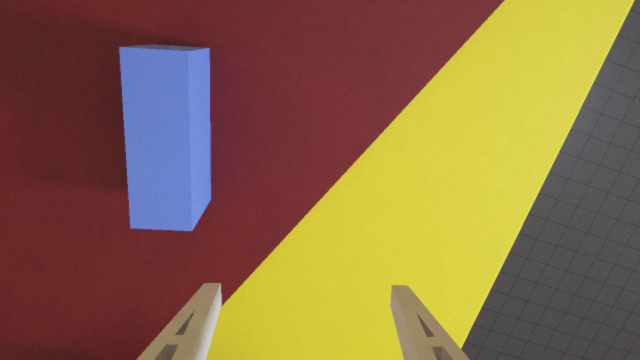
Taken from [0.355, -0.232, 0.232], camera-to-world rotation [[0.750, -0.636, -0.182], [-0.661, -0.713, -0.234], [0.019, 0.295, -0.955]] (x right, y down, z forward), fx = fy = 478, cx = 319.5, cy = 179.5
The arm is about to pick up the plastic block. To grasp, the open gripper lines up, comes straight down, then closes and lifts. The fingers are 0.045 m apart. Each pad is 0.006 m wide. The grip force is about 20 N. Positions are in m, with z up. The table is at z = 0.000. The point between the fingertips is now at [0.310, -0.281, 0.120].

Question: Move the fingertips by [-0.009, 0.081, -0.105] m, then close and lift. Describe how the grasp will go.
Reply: It's held firmly, and lifts cleanly.
